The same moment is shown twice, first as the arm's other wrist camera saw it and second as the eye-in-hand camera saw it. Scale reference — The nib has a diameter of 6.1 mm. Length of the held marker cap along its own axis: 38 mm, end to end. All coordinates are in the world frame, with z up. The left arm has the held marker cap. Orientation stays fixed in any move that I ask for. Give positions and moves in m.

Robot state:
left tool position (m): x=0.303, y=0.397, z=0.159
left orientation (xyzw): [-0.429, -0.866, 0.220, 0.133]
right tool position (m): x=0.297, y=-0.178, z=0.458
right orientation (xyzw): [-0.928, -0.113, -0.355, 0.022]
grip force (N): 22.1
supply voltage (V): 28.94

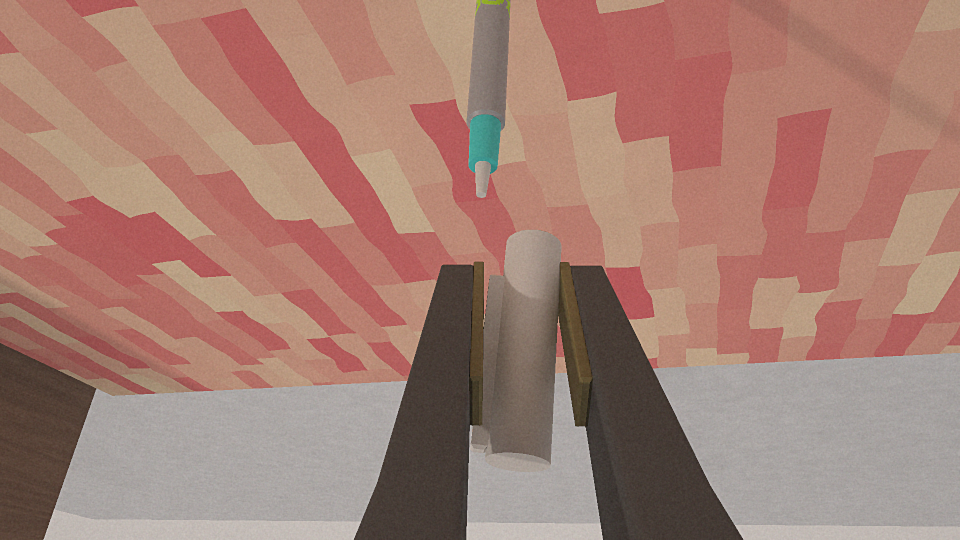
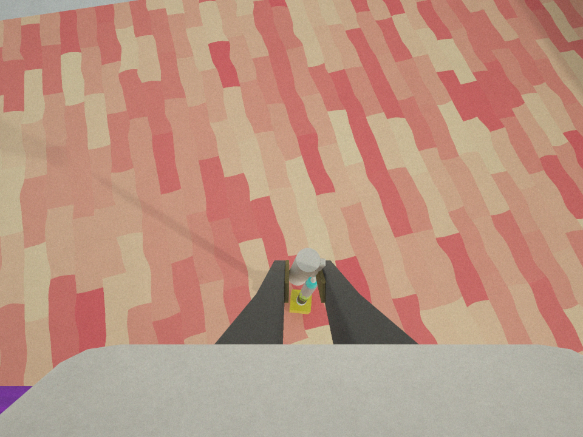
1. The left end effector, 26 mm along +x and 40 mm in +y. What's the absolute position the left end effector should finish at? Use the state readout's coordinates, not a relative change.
x=0.329, y=0.437, z=0.159
